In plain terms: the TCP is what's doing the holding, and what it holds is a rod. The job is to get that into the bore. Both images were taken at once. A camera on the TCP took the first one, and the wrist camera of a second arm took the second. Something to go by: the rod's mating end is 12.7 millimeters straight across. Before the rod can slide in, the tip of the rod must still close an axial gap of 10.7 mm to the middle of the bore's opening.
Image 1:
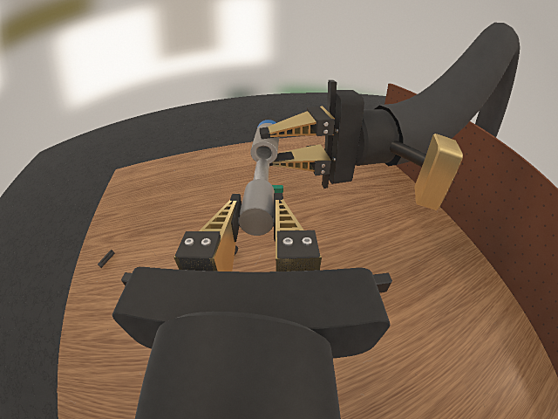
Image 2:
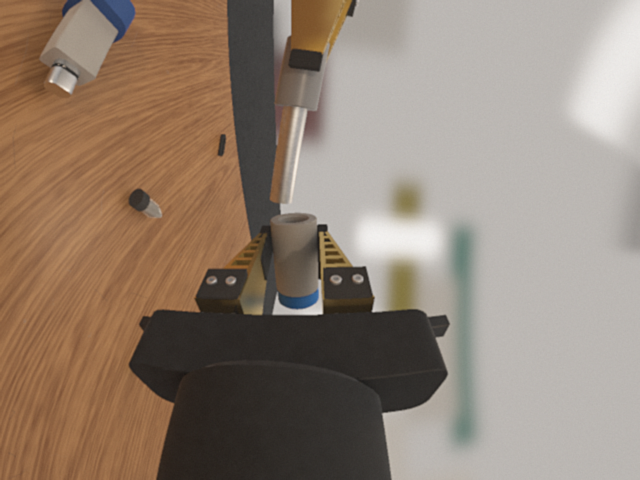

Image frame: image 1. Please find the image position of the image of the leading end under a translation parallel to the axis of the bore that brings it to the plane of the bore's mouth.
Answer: [263, 159]
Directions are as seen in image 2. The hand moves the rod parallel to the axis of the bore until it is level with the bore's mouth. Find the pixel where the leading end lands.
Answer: [282, 218]
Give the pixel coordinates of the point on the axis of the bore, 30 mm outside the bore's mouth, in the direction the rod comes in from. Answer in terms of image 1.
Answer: [260, 171]
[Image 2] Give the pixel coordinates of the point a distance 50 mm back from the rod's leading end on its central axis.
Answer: [295, 110]
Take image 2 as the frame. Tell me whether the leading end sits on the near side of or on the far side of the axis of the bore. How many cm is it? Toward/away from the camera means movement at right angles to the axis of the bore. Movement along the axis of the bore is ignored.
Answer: Far side, 0.1 cm
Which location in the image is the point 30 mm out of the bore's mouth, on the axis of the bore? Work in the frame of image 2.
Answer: [291, 165]
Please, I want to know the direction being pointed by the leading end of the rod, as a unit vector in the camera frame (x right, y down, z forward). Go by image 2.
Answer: [-0.18, 0.89, 0.41]
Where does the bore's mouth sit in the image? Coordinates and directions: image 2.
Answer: [293, 218]
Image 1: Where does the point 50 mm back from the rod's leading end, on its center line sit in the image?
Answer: [259, 190]
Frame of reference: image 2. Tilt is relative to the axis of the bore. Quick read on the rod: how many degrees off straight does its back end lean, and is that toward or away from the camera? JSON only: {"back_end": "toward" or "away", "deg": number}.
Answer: {"back_end": "toward", "deg": 6}
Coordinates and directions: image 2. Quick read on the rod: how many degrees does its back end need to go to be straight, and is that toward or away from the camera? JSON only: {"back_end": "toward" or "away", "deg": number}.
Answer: {"back_end": "away", "deg": 6}
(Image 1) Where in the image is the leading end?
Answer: [262, 165]
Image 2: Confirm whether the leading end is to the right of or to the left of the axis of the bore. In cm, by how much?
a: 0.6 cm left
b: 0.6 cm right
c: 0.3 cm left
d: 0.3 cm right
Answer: a
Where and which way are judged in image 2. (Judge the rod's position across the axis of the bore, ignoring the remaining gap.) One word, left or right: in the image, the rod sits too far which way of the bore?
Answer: left
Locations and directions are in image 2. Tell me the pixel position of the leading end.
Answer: [281, 200]
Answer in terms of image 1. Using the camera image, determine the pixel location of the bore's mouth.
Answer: [263, 153]
